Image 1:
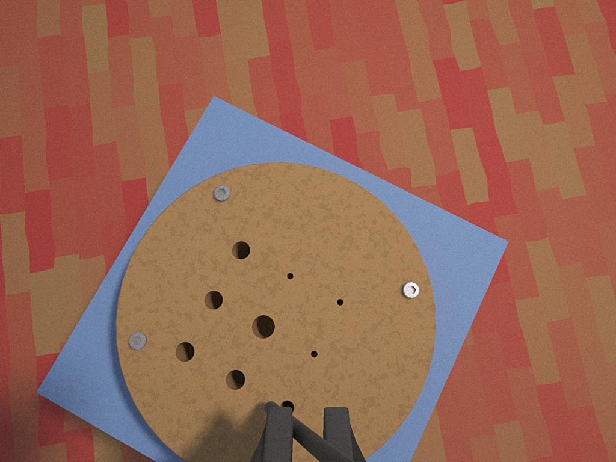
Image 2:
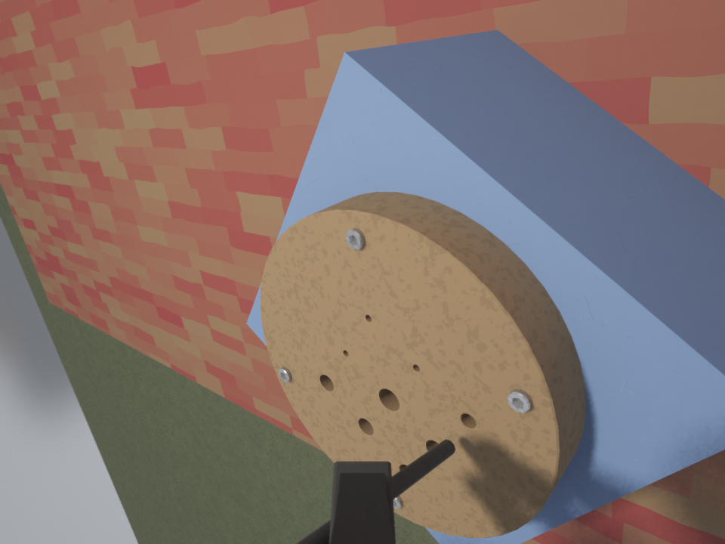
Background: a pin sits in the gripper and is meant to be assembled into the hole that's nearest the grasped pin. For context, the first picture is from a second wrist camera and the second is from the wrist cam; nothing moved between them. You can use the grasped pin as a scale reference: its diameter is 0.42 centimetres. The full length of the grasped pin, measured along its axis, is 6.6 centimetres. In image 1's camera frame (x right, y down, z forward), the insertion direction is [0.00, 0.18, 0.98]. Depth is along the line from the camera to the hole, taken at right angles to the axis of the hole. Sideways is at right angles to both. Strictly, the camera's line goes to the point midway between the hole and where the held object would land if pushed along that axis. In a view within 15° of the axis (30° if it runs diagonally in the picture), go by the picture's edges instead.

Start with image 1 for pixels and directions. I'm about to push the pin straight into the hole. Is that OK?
Not yet. Tilt the pin's back end 18 degrees to the left, pivoting on its tip. Move the pin 4.8 mm to the right and 1.4 mm toward the bottom of the picture. Then push it straight in.
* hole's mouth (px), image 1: (287, 408)
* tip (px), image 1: (270, 408)
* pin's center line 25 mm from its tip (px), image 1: (292, 426)
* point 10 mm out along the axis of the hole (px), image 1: (285, 414)
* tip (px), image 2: (448, 447)
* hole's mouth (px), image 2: (468, 421)
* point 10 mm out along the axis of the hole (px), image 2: (448, 443)
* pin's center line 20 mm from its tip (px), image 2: (407, 477)
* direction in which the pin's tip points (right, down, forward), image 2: [0.61, -0.09, 0.79]
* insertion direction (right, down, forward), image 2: [0.64, -0.38, 0.67]
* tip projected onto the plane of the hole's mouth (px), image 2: (461, 431)
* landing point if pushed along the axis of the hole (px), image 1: (272, 403)
